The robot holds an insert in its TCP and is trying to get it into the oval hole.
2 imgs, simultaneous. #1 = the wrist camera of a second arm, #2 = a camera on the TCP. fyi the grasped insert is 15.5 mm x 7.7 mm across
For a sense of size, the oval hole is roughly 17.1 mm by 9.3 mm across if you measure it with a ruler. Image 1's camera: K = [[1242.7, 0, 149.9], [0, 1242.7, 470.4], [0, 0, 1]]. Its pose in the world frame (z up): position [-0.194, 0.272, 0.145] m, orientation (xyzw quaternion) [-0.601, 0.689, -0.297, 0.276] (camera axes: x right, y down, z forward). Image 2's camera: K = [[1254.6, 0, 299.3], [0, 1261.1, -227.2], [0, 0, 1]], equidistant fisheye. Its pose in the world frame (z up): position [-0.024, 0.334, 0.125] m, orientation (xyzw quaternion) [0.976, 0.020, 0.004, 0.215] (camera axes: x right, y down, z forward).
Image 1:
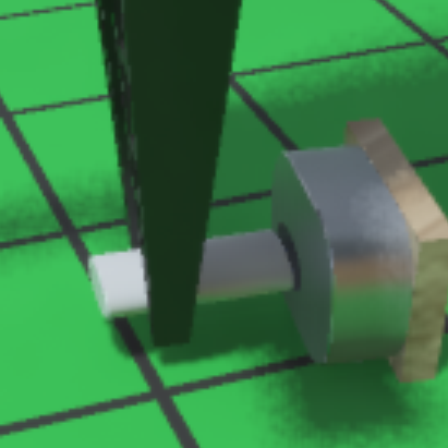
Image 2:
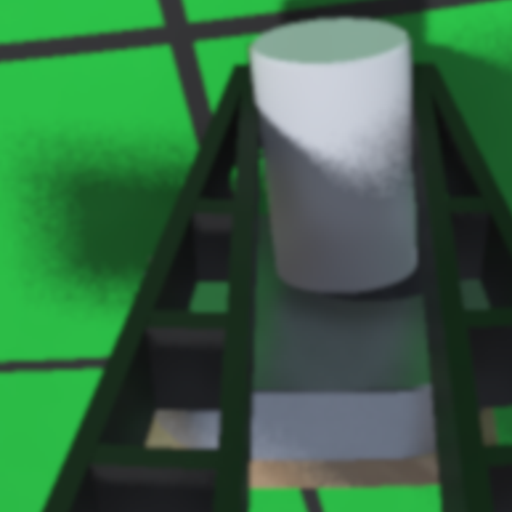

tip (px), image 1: [280, 259]
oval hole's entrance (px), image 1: [288, 256]
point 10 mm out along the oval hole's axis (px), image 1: [233, 262]
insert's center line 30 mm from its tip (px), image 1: [110, 285]
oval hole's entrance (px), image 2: [372, 271]
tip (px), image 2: [346, 268]
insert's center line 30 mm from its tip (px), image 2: [330, 59]
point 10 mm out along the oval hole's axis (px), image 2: [376, 210]
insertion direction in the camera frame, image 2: [0.00, 0.91, 0.42]
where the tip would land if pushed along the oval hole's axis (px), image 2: [346, 282]
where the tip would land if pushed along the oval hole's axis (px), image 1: [293, 257]
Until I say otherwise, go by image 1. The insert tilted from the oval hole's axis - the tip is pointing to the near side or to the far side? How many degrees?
far side, 3 degrees
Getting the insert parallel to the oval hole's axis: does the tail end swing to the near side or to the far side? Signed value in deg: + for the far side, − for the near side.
+3
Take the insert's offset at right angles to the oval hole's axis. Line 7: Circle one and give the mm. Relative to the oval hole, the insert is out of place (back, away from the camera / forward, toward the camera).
Forward, toward the camera, 4 mm
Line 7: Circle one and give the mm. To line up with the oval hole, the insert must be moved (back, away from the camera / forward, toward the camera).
Back, away from the camera, 4 mm
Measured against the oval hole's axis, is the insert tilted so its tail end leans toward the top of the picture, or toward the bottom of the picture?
down
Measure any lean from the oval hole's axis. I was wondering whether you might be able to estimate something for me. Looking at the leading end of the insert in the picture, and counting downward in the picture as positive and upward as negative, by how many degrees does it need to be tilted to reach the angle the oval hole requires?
+2°
